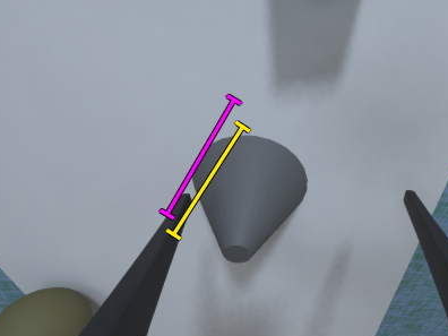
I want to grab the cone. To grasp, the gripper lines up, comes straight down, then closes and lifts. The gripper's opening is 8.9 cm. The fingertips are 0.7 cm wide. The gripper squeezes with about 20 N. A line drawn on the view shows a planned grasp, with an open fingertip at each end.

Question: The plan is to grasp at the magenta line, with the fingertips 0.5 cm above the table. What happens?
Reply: A finger catches its edge, and pushes it aside.
